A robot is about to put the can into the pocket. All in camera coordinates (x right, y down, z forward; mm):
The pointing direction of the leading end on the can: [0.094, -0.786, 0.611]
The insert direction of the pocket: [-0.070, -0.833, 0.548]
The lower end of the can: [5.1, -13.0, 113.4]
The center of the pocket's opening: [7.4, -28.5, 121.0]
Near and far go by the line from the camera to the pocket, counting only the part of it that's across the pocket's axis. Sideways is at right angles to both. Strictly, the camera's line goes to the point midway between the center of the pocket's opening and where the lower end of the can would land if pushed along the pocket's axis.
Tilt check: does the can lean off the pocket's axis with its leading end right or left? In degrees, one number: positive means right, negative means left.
8.7
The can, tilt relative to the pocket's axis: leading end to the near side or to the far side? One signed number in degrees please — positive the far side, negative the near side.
5.8
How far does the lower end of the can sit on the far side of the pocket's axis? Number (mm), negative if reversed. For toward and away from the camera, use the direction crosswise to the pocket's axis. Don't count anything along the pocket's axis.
1.6
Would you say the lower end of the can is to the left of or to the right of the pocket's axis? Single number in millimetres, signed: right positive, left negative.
-3.8
